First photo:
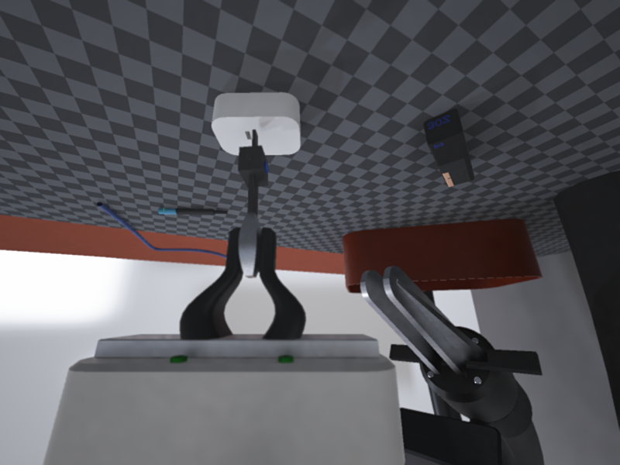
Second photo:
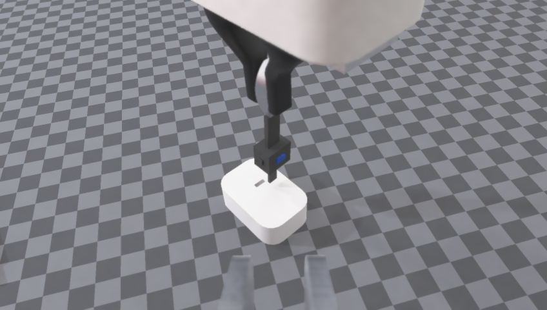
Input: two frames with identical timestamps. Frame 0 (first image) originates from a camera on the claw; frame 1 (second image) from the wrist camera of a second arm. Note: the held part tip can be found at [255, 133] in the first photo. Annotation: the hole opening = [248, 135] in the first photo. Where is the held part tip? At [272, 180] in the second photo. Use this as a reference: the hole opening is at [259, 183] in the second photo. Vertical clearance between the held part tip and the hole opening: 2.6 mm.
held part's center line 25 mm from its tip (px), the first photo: [254, 174]
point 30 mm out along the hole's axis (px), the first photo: [244, 185]
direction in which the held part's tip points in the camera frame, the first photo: [-0.05, -0.94, 0.35]
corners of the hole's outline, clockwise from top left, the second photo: [253, 184], [262, 178], [265, 181], [256, 187]
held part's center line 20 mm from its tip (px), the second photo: [272, 153]
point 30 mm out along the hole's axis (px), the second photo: [255, 142]
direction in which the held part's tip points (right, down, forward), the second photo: [0.00, 0.69, 0.73]
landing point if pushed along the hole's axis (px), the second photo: [272, 183]
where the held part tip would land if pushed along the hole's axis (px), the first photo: [255, 128]
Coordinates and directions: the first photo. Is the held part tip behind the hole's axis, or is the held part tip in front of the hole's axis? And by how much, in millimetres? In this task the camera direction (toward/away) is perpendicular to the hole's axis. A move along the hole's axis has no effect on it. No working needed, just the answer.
6.0 mm in front
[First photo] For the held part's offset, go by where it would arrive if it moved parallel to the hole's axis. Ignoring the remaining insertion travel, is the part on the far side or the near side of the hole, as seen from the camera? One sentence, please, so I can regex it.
It is on the near side.
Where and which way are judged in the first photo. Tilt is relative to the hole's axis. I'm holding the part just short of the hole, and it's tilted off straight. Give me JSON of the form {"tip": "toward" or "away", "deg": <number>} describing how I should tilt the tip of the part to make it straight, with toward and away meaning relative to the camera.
{"tip": "toward", "deg": 2}
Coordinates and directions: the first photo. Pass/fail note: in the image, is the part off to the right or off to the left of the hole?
Off to the right
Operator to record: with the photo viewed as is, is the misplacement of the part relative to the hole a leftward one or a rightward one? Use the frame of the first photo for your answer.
Rightward
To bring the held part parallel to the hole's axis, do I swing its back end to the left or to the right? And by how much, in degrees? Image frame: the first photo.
1 degree left
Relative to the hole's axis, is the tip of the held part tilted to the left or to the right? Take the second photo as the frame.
left
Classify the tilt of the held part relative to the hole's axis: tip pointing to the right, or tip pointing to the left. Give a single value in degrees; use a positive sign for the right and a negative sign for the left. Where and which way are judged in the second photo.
-2
